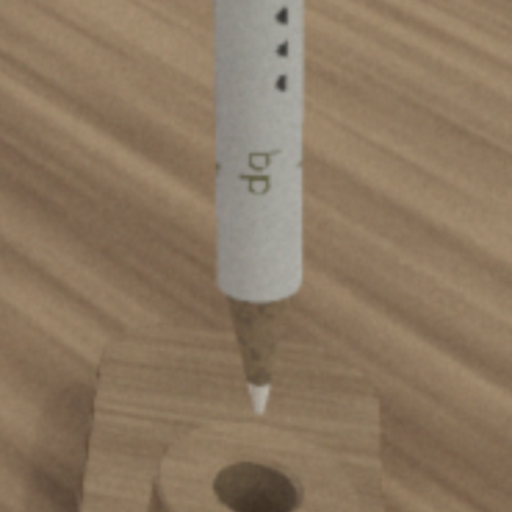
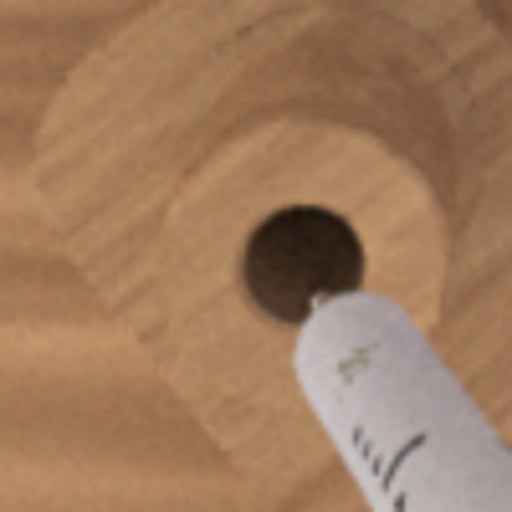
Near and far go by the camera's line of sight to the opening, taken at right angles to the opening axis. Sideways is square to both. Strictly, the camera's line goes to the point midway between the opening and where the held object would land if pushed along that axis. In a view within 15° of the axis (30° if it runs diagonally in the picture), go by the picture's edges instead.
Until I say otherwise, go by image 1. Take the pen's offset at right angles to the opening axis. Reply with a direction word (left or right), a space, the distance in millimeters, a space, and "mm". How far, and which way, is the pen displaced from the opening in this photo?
left 1.3 mm

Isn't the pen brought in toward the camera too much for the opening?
No

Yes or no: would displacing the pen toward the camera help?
Yes

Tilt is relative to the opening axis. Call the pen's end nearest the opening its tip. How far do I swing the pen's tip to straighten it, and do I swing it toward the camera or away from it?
5°, away from the camera

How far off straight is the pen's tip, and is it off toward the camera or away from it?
5°, toward the camera

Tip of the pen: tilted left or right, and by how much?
Right by 11°

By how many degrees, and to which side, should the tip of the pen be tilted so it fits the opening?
11° to the left

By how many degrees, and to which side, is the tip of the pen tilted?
11° to the right
